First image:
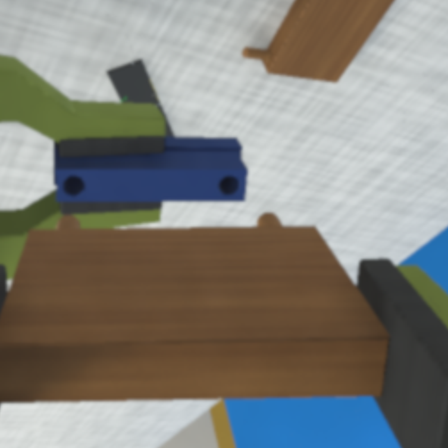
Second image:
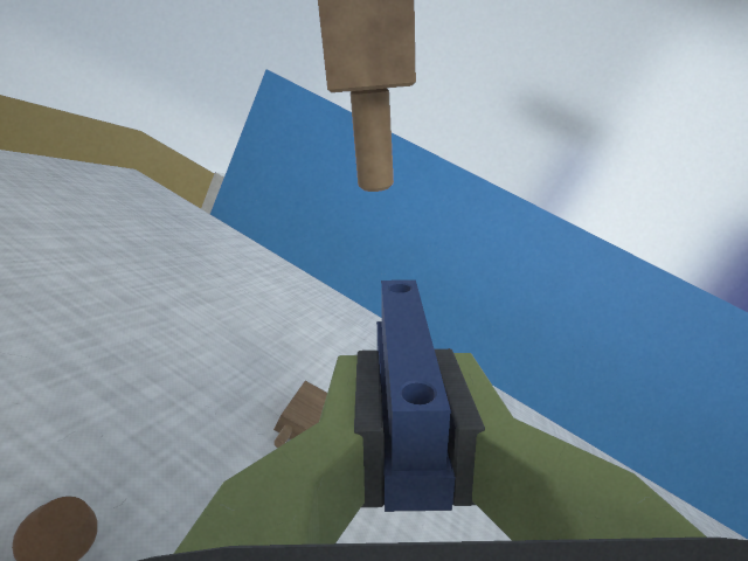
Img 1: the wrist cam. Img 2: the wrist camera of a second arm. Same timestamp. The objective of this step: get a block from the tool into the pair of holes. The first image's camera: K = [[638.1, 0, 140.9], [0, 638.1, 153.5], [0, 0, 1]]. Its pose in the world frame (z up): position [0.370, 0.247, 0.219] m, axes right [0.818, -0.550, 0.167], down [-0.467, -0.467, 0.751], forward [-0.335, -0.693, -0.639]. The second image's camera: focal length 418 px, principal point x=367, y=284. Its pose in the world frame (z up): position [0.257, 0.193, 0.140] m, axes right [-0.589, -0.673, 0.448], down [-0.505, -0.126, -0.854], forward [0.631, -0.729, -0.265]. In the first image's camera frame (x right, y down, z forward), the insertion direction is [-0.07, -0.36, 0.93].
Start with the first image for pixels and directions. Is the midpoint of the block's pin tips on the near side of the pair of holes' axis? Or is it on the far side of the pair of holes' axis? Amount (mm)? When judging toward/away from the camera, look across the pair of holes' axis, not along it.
8 mm to the near side
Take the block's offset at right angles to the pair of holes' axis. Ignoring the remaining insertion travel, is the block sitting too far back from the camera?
No.
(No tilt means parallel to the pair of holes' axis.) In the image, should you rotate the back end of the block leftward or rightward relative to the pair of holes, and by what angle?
Rightward, 2°
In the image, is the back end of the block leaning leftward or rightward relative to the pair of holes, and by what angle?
Leftward, 2°
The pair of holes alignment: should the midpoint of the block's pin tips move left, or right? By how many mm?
2 mm left
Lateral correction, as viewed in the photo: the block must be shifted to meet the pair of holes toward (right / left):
Left
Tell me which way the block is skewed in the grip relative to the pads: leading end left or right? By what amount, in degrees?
0°
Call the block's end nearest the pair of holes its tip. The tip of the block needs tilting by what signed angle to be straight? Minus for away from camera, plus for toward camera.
+4°
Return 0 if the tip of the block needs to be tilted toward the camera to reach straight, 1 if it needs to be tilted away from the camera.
0
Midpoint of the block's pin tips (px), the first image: x=168, y=222
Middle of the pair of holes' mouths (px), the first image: x=152, y=185
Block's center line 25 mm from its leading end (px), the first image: x=176, y=277
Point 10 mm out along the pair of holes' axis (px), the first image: x=155, y=200
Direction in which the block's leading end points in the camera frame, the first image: [-0.02, -0.31, 0.95]
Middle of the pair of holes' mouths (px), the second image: x=407, y=328
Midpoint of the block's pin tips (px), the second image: x=369, y=157
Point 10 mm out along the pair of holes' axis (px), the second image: x=407, y=290
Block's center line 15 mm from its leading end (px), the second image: x=362, y=70
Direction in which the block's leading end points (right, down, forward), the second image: [0.08, 0.88, 0.47]
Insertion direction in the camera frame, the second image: [0.02, 0.91, 0.42]
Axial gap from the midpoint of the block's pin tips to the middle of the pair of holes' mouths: 39 mm
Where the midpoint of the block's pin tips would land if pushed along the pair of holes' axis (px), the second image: x=372, y=329
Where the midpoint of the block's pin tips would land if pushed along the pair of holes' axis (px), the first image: x=153, y=159
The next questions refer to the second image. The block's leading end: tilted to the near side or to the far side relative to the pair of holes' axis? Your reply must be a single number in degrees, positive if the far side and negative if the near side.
3
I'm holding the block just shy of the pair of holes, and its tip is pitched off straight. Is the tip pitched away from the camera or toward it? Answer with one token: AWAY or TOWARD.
AWAY
